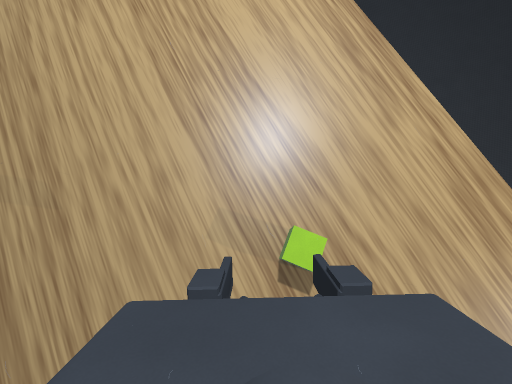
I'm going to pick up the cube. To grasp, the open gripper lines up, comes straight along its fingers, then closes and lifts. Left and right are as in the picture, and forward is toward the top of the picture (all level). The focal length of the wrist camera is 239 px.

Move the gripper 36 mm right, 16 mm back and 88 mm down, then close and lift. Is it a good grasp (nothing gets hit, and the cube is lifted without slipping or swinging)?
No

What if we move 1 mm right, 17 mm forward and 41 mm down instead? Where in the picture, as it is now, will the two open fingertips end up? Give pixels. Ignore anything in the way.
[238, 248] and [302, 246]

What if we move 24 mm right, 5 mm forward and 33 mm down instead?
[265, 262] and [332, 260]

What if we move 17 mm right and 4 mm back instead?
[256, 277] and [337, 275]

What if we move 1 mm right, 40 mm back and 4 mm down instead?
[233, 332] and [316, 330]
